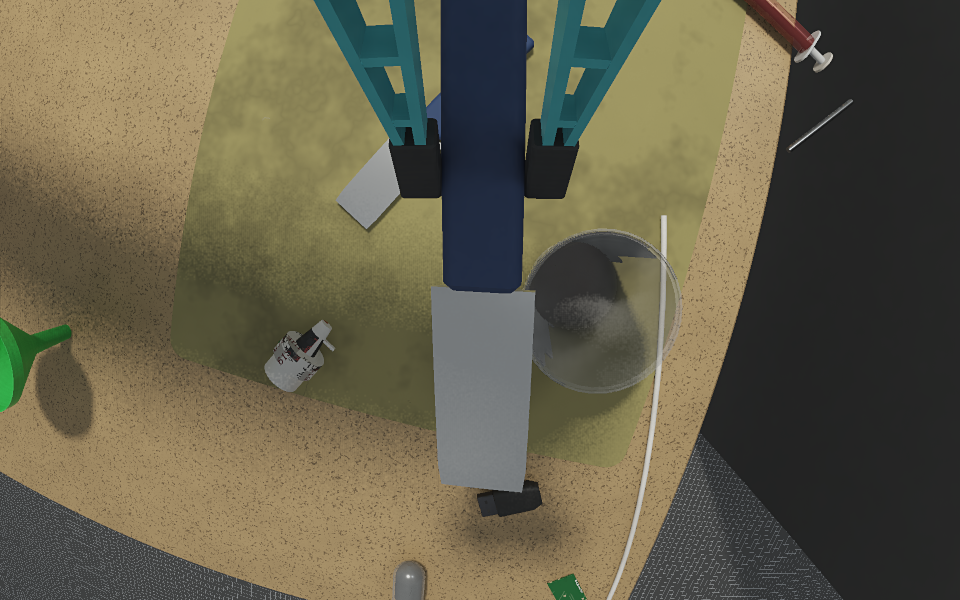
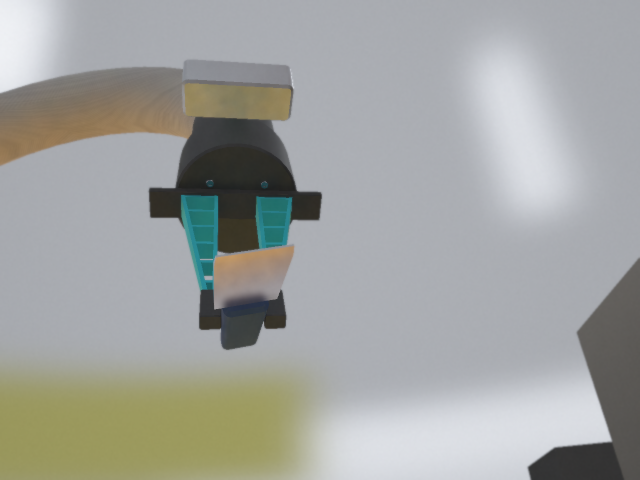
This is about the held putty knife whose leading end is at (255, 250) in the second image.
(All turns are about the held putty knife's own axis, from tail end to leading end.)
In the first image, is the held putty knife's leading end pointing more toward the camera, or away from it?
away
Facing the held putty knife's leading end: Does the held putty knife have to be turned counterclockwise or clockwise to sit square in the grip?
clockwise
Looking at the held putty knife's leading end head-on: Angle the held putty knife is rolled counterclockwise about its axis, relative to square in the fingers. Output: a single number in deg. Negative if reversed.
9
